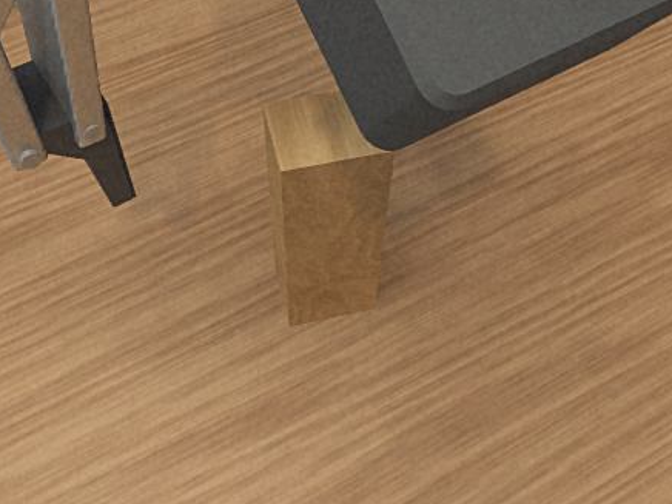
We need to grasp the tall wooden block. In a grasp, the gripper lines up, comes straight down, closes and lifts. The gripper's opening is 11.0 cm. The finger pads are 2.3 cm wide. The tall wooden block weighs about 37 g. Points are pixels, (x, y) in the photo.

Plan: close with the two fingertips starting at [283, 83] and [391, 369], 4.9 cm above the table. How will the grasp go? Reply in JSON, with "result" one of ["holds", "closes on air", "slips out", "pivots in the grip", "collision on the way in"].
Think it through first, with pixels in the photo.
Way in: clear.
The fingers overlap it by 3.5 cm from their tips.
Width at the pads: 2.4 cm
Once gripped, the pads press on it head-on.
Weight: about 37 g
Center of mass: [325, 219], 0.1 cm horizontally from the middle of where it's gripped
The pads can hold that.
Answer: {"result": "holds"}
